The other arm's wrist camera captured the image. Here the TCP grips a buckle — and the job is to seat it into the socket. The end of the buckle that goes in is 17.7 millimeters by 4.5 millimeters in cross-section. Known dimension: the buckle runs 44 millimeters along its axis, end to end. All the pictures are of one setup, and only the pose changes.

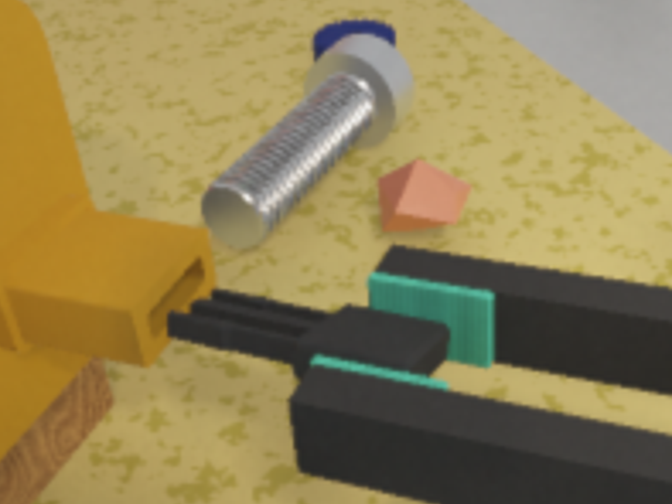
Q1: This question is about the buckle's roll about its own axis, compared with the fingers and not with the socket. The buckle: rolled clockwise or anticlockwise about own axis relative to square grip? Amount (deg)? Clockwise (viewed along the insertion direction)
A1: clockwise, 17.7°

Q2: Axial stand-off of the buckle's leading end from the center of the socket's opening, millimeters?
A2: 2.4 mm

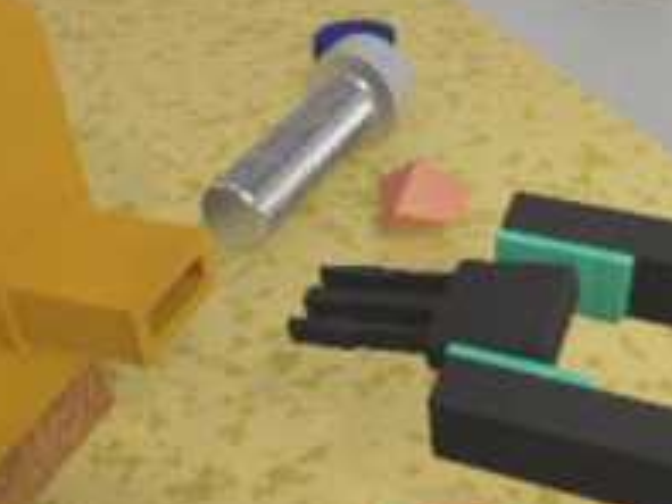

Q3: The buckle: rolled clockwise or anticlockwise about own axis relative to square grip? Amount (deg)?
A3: clockwise, 8.7°

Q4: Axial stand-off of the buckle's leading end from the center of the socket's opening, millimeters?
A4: 22.6 mm
